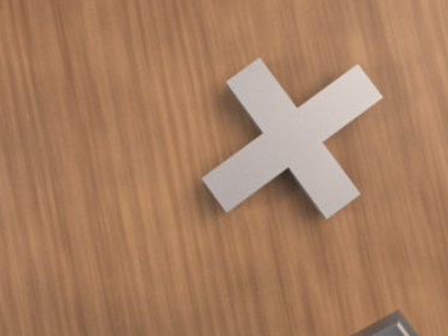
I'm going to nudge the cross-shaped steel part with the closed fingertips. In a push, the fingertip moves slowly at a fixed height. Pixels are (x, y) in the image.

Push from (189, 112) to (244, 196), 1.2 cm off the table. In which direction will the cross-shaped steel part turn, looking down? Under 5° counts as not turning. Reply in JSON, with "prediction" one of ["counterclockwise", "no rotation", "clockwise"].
{"prediction": "counterclockwise"}
